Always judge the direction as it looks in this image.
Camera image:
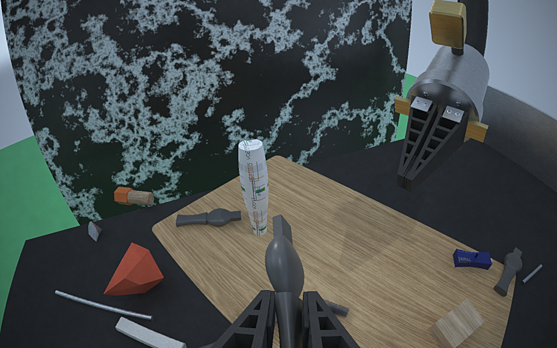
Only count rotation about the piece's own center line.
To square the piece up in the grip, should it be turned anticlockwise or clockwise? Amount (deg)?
clockwise, 25 degrees
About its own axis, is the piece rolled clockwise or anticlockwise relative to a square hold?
anticlockwise
